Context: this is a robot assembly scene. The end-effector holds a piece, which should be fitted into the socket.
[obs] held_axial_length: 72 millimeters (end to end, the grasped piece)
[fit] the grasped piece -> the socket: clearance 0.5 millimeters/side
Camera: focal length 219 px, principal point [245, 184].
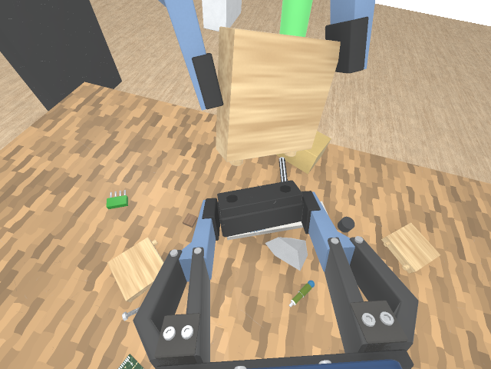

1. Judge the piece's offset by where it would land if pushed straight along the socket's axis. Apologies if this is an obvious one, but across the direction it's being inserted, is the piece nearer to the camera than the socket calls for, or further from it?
nearer

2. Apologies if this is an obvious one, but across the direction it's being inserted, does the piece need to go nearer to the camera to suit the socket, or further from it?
further

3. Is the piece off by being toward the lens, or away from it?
Toward the lens, 2.8 mm.

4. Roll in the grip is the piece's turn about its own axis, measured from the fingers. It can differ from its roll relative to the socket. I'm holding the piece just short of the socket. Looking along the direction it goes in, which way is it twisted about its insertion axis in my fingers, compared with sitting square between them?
Counterclockwise

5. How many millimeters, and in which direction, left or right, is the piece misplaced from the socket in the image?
4.7 mm, right

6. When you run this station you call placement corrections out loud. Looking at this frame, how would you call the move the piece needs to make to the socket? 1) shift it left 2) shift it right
1

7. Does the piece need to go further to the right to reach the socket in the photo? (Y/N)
N

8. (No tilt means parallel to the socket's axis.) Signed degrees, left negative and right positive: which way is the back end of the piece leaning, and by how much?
+10°

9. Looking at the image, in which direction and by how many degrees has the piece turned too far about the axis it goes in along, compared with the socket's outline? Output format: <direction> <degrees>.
counterclockwise 15

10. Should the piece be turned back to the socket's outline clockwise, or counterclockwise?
clockwise
